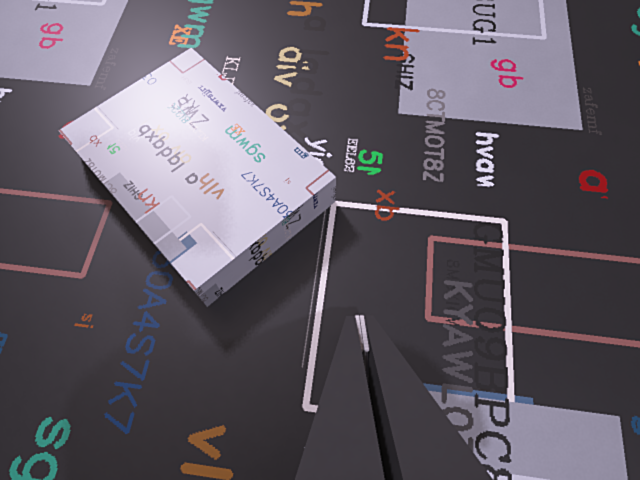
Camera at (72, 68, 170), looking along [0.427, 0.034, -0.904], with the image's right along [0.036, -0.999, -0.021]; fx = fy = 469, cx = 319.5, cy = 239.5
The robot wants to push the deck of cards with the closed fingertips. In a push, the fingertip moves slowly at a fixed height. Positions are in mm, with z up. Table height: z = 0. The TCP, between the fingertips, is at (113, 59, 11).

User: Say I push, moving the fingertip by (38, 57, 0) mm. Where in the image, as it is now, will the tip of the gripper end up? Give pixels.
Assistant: (208, 227)

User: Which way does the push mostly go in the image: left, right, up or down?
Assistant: left

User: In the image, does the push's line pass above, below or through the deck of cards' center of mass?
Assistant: Below it

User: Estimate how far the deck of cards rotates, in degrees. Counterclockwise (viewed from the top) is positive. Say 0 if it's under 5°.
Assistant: -12

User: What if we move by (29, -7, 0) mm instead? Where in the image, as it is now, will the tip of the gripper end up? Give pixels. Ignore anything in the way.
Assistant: (377, 252)

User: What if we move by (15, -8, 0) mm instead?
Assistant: (381, 287)
